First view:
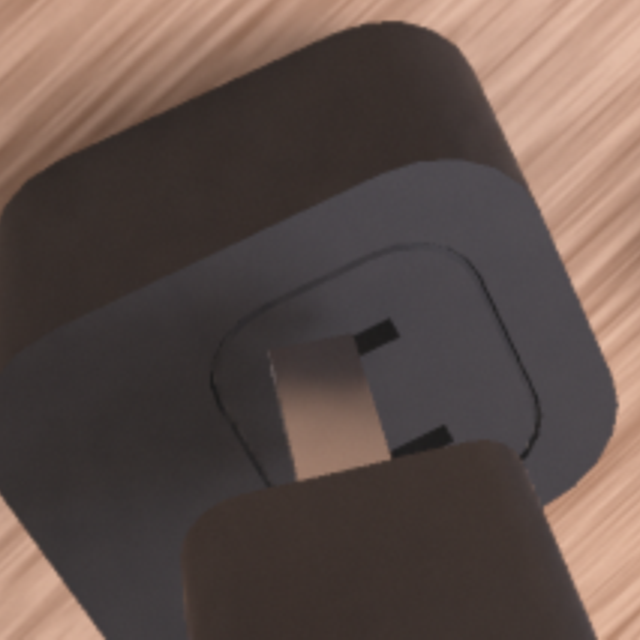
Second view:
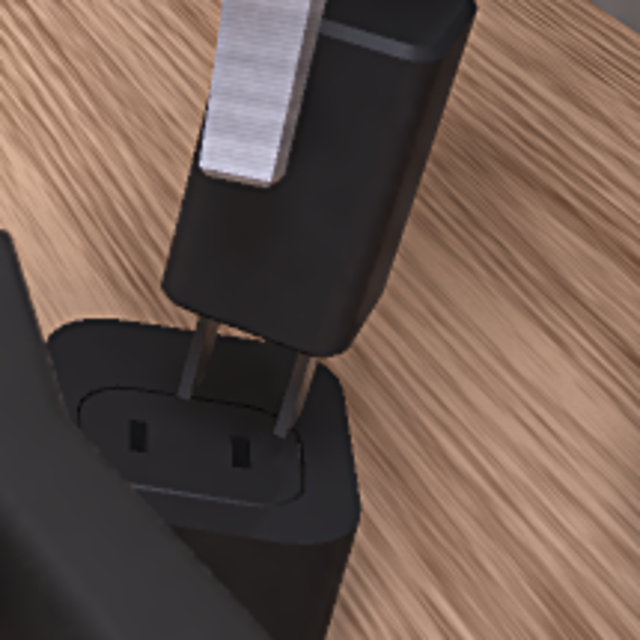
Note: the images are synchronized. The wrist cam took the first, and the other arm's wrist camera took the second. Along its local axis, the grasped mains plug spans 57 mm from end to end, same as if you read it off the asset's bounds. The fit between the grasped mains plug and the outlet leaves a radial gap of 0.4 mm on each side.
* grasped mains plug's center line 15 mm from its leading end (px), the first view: [353, 569]
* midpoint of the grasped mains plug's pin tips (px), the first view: [314, 414]
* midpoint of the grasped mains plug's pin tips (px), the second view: [237, 407]
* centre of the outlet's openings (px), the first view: [383, 400]
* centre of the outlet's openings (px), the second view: [189, 444]

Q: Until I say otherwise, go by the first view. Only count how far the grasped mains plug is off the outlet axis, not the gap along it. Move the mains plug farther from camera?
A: Yes

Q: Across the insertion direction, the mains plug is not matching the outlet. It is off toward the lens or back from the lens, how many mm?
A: Toward the lens, 4.4 mm.

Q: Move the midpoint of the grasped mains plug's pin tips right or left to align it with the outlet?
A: right

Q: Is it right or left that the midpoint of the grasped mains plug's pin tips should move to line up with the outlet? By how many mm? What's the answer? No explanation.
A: right, 5.5 mm
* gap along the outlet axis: 3.6 mm
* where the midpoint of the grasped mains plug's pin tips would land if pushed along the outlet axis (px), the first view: [307, 380]

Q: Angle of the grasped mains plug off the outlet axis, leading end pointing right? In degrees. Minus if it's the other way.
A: -2
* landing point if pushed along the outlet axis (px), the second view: [232, 431]

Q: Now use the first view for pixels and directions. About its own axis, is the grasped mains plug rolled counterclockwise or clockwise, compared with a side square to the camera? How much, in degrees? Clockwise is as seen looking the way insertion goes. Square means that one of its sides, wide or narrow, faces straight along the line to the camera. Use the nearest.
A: clockwise, 9°
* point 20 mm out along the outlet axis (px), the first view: [438, 614]
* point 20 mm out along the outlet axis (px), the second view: [220, 307]

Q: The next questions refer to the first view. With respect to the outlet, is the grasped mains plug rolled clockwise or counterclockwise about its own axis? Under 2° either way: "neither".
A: clockwise

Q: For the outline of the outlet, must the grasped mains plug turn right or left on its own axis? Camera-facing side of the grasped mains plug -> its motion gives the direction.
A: left

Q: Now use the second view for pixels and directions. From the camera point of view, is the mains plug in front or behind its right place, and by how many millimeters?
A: Behind, 5.2 mm
